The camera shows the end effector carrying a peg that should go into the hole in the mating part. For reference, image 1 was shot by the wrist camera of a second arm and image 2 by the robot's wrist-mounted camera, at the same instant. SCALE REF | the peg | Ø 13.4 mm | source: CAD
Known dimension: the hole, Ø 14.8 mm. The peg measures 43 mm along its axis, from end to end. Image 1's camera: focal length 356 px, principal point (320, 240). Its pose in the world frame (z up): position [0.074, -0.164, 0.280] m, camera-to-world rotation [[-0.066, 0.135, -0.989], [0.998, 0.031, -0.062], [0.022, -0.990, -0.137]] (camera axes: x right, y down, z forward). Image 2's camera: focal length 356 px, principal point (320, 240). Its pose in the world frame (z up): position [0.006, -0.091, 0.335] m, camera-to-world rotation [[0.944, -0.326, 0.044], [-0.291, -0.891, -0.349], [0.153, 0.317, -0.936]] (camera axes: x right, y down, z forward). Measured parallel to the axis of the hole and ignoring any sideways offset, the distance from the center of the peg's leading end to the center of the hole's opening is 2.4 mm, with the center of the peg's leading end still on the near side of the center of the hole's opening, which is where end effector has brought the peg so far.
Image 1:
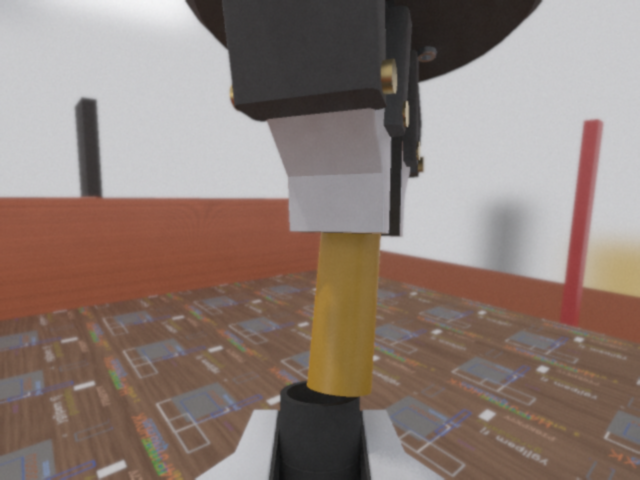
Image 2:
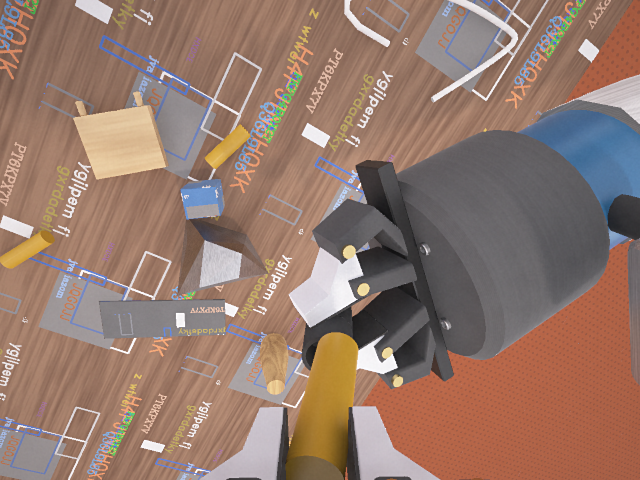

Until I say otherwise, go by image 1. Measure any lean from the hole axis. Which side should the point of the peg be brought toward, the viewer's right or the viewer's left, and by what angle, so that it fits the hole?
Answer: The viewer's right, 5°
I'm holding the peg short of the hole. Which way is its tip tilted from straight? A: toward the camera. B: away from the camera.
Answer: A
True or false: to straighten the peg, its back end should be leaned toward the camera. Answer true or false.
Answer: true
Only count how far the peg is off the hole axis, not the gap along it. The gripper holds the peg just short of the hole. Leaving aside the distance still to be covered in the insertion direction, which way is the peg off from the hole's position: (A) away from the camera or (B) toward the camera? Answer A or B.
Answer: B
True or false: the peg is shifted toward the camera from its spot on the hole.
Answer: True
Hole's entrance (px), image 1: (320, 391)
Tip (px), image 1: (339, 387)
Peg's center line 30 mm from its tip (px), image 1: (349, 245)
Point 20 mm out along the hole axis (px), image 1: (320, 300)
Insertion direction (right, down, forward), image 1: [0.00, 1.00, -0.09]
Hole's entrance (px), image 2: (327, 357)
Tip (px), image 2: (337, 349)
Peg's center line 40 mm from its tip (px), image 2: (315, 466)
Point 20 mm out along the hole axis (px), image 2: (325, 407)
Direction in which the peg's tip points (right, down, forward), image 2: [0.17, -0.36, 0.92]
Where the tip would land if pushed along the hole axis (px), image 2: (337, 344)
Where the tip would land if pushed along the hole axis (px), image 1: (339, 399)
